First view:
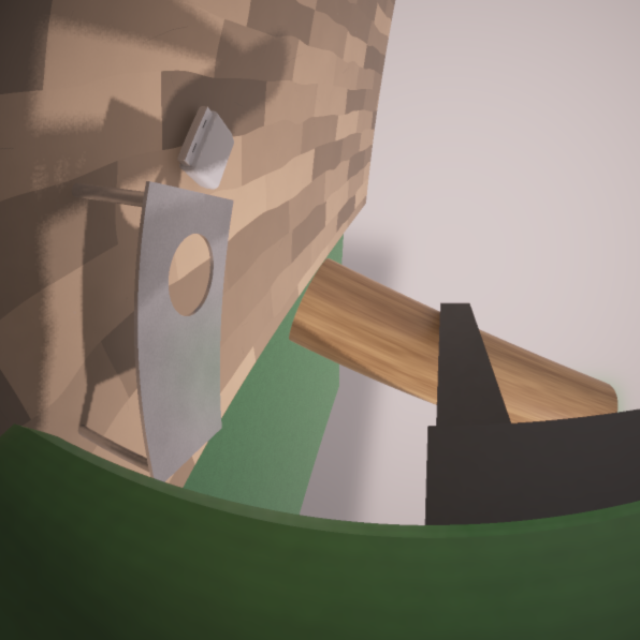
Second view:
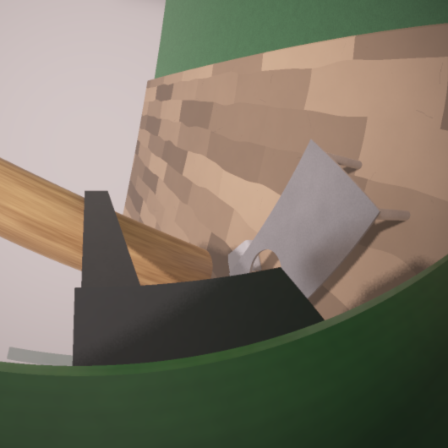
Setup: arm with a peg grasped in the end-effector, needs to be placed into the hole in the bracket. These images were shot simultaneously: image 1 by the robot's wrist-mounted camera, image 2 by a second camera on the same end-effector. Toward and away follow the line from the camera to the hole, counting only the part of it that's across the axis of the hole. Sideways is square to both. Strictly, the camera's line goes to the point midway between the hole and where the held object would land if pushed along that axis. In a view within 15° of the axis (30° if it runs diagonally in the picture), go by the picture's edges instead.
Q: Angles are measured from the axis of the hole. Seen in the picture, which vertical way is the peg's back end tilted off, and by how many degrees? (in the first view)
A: Down, 16.2°

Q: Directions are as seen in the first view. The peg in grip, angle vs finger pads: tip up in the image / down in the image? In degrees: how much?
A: 27.2° up

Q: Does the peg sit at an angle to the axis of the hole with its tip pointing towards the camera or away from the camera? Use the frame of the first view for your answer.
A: towards

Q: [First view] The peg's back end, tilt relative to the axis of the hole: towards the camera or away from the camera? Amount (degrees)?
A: 8.1° away
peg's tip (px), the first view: [309, 299]
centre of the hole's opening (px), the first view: [192, 275]
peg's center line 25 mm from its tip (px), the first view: [375, 331]
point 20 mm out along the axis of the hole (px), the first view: [236, 284]
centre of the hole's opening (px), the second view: [264, 275]
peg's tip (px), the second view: [191, 276]
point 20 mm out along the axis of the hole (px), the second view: [236, 276]
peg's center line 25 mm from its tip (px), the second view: [152, 262]
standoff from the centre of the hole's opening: 48 mm
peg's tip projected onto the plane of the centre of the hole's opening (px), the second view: [264, 275]
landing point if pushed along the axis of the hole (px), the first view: [192, 275]

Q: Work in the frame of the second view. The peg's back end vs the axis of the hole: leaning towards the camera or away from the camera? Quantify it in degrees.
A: 11.5° towards

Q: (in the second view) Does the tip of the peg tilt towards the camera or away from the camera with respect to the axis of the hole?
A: away
